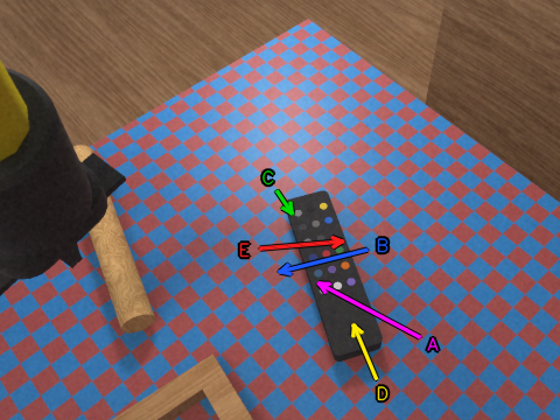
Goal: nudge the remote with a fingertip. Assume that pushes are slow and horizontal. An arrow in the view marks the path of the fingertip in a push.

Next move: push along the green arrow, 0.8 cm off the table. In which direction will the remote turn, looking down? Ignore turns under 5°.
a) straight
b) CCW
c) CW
a

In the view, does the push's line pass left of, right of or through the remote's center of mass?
Through it

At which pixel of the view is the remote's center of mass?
(330, 269)

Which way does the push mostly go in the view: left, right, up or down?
down
